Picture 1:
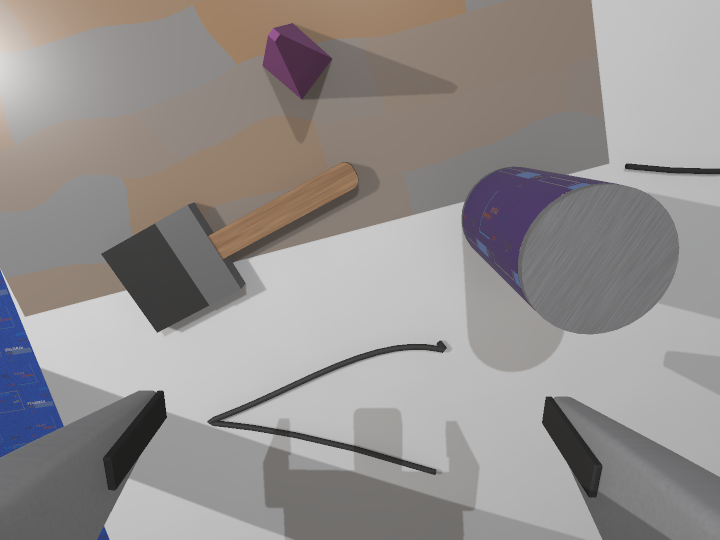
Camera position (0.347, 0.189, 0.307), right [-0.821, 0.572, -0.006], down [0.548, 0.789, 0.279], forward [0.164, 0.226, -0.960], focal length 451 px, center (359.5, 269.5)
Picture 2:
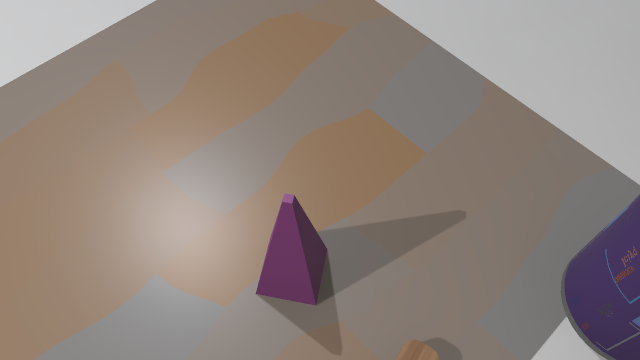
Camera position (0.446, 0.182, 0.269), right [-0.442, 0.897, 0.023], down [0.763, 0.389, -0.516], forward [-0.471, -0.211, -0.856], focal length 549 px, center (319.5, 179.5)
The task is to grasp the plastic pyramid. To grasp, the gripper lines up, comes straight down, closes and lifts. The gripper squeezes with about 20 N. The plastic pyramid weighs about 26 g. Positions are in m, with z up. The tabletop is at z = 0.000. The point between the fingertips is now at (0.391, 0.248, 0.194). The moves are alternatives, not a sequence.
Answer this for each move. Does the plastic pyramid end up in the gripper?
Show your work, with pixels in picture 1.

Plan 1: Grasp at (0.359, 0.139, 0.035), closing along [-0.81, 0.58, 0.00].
Open fingertips: (198, 73) and (391, 76)
Their height above the table: 0.035 m
Way in: clear.
The fingers overlap it by 0.022 m from their tips.
They only catch its edge, so the first finger pushes it aside.
Answer: No

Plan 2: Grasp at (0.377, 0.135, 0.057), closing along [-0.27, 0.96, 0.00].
Open fingertips: (166, 10) and (336, 153)
Their height above the table: 0.057 m
Way in: clear.
Between the pads: nothing. They close 0.014 m to the side of it.
Answer: No
